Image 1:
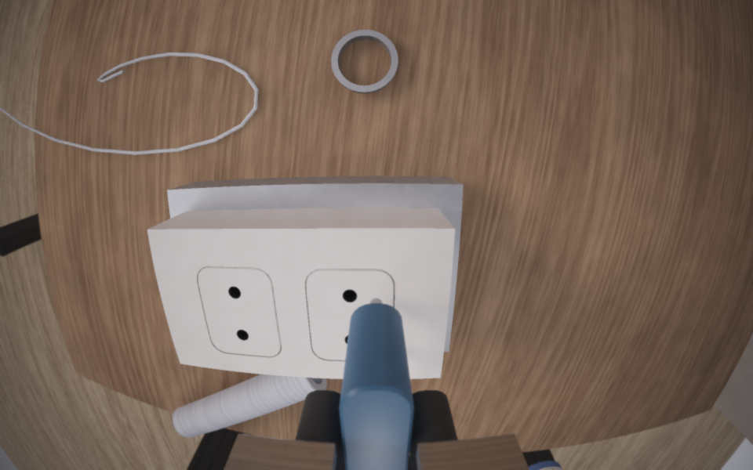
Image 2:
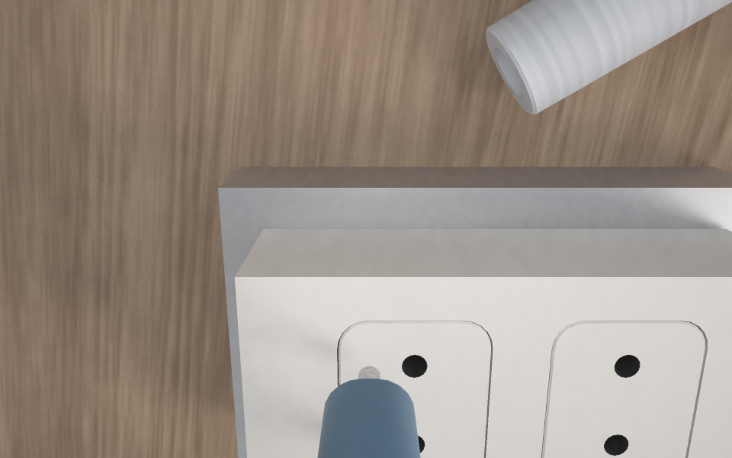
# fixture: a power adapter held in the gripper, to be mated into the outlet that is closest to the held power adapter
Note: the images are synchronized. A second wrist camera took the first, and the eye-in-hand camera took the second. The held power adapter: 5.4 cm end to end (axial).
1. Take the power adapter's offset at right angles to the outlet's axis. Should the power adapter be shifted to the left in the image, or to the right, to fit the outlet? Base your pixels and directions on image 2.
It should be shifted to the right.
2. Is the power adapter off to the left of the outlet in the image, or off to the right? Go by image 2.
It's off to the left.
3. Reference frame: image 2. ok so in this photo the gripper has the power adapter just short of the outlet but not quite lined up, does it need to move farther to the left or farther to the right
farther to the right
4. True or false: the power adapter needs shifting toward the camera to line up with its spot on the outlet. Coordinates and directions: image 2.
False
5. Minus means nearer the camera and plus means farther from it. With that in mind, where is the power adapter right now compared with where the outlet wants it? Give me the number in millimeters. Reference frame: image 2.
-1 mm
